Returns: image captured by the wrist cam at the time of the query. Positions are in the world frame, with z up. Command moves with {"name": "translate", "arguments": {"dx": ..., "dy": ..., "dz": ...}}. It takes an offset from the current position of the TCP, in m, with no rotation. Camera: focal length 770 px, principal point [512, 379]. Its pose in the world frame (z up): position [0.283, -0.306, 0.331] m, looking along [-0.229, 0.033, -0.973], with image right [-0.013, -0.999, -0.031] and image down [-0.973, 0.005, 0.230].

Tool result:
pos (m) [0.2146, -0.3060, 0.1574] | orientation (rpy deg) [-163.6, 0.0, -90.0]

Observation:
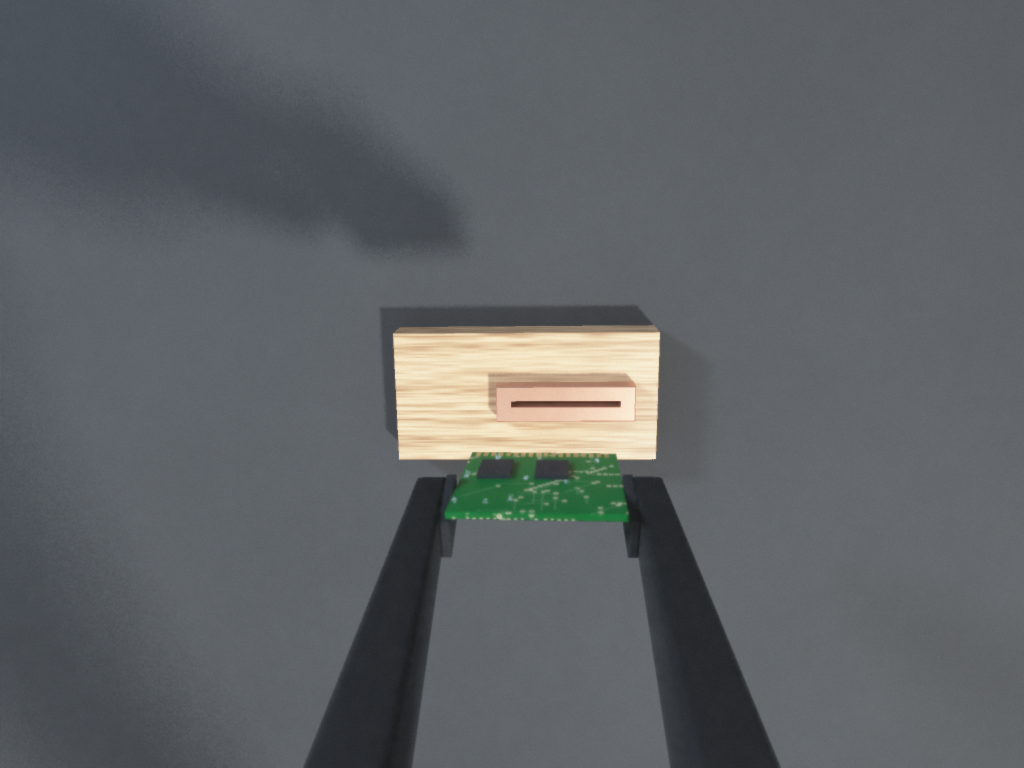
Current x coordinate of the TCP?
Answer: 0.2146 m
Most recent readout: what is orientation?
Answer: [-163.6, 0.0, -90.0]
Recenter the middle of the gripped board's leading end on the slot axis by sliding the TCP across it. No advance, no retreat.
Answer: {"name": "translate", "arguments": {"dx": -0.0051, "dy": -0.0084, "dz": 0.0000}}
